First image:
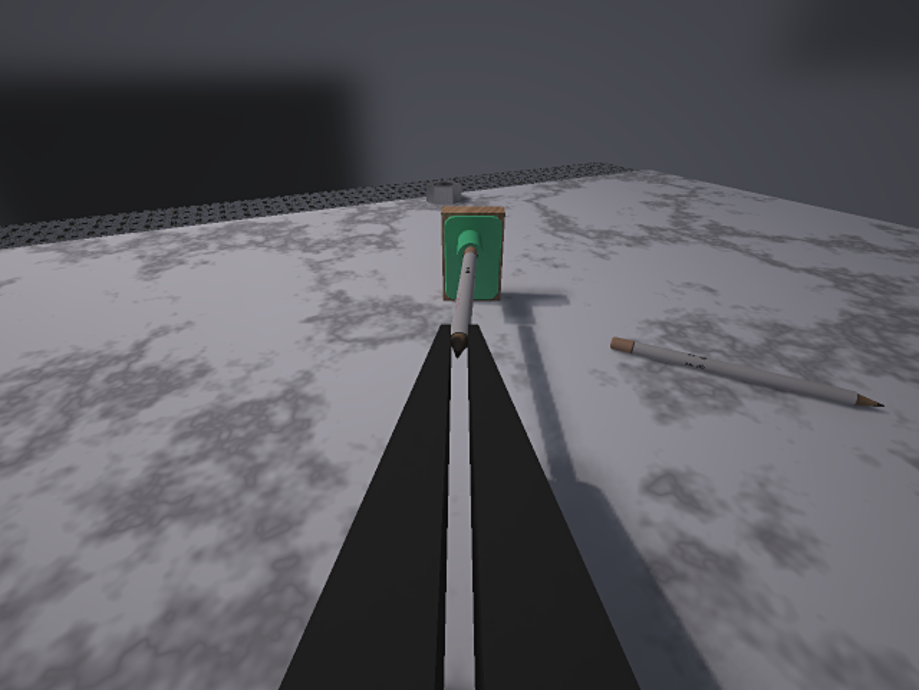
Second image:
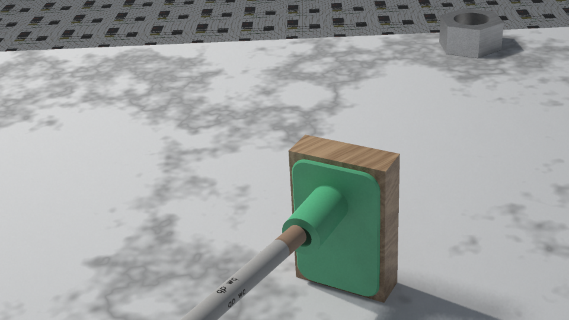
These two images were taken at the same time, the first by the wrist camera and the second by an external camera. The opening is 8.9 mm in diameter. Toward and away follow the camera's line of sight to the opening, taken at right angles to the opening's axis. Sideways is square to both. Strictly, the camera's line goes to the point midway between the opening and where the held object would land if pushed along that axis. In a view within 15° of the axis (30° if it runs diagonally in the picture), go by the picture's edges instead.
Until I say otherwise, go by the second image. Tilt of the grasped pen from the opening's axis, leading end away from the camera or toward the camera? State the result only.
away
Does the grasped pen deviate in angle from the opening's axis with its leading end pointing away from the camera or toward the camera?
away
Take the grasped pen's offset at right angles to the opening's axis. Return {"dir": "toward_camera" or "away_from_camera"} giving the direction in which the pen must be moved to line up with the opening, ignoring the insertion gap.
{"dir": "away_from_camera"}
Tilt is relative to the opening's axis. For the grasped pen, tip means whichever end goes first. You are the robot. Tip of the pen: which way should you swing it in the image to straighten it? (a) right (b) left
b
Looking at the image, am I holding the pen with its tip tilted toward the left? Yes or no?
No
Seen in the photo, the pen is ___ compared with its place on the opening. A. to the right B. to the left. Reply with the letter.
B
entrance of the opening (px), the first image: (470, 255)
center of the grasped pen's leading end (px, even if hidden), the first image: (470, 252)
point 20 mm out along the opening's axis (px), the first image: (471, 268)
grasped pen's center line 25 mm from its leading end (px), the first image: (469, 265)
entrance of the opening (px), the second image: (300, 236)
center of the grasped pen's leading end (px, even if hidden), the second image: (298, 233)
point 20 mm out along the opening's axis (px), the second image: (274, 267)
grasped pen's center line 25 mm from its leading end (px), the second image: (261, 265)
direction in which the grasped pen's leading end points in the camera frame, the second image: [0.53, -0.38, 0.76]
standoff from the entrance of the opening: 1.6 mm
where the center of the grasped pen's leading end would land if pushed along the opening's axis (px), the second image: (300, 230)
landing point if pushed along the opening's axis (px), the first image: (470, 251)
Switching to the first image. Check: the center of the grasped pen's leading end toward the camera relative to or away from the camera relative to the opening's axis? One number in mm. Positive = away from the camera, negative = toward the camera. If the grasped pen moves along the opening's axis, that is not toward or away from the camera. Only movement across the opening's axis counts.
-2.7
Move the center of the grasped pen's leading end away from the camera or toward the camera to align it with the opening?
away
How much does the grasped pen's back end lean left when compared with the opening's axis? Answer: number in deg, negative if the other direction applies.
3
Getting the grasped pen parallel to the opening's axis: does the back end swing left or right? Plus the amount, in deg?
3° right
